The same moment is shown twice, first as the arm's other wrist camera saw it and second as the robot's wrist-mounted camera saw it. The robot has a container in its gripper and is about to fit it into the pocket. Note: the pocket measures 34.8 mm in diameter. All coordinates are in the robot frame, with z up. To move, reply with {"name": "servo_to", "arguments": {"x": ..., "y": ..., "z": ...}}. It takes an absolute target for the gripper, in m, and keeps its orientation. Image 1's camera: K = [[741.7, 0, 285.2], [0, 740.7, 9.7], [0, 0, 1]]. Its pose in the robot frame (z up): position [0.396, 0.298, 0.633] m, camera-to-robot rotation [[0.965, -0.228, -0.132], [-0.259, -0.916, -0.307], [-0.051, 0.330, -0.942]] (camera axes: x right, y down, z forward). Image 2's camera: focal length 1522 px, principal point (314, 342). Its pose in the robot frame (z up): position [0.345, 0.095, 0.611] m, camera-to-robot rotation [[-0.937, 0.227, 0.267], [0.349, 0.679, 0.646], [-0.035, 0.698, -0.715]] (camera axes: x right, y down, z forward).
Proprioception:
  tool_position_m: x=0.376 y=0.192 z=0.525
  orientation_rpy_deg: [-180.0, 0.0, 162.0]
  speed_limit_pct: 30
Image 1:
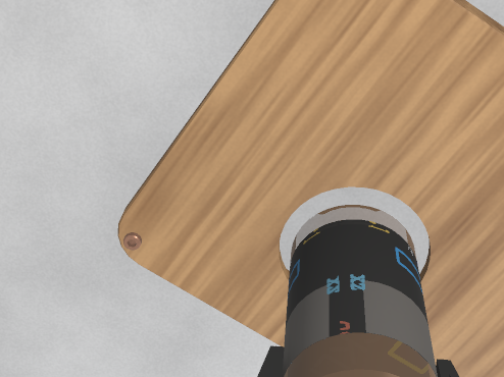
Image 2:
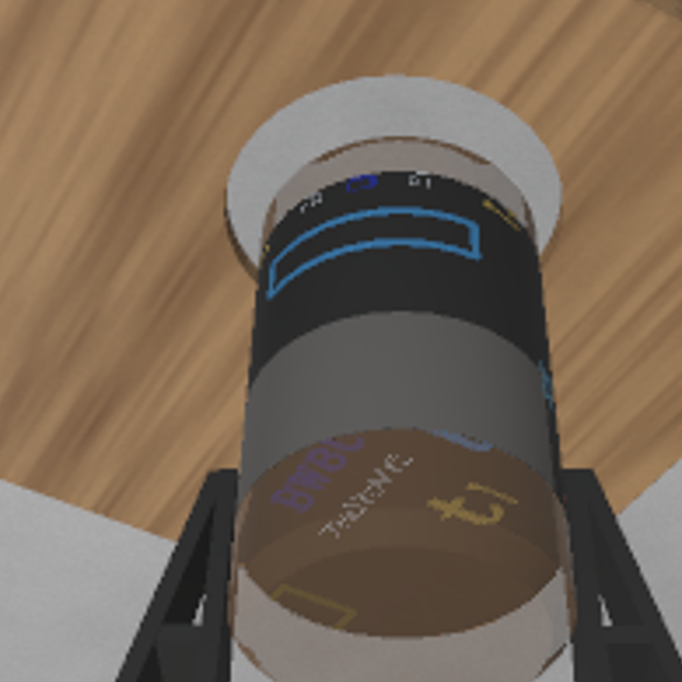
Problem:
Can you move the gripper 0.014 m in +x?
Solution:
{"name": "servo_to", "arguments": {"x": 0.390, "y": 0.192, "z": 0.525}}
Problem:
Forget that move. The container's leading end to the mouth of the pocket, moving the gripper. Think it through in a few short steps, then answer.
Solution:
Now at x=0.376 y=0.192 z=0.525
Move by x=0.000 y=-0.001 z=-0.001
x: 0.376 + 0.000 = 0.376
y: 0.192 - 0.001 = 0.191
z: 0.525 - 0.001 = 0.524
Answer: {"name": "servo_to", "arguments": {"x": 0.376, "y": 0.191, "z": 0.524}}
